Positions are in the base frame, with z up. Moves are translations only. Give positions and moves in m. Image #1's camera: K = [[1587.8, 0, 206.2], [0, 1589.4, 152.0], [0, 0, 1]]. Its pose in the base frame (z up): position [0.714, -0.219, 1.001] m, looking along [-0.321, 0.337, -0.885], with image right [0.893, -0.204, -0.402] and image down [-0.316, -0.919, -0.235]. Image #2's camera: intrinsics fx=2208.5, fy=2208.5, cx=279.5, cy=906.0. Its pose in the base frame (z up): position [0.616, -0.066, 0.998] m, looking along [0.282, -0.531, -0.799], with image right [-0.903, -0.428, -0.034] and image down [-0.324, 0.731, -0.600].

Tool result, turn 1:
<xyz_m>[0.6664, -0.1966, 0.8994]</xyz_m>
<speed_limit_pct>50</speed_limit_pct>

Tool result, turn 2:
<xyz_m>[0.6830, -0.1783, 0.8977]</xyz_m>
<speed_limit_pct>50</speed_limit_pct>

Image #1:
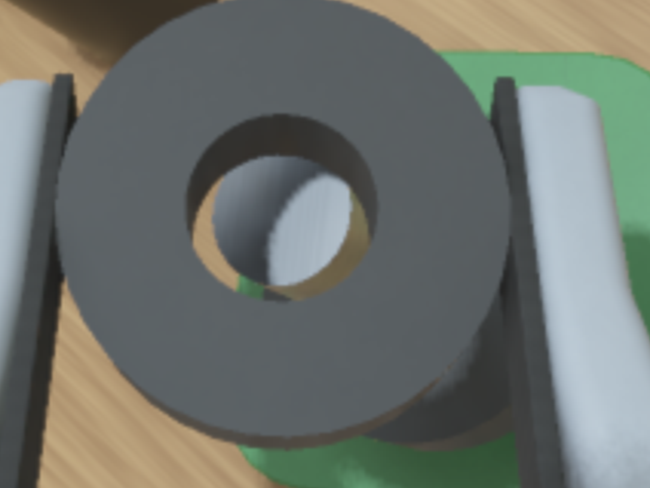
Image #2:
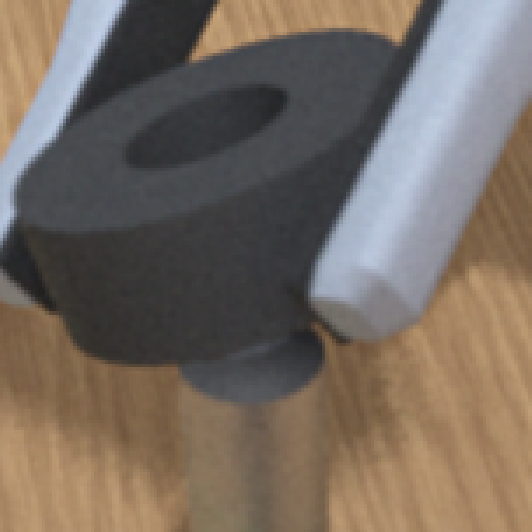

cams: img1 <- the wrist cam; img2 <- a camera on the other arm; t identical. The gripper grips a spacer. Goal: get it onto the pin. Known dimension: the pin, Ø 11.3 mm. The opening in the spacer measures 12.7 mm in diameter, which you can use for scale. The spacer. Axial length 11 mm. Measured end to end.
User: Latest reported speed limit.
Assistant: 50%

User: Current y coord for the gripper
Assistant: -0.1783 m

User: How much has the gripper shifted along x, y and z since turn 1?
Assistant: [0.0166, 0.0183, -0.0017]
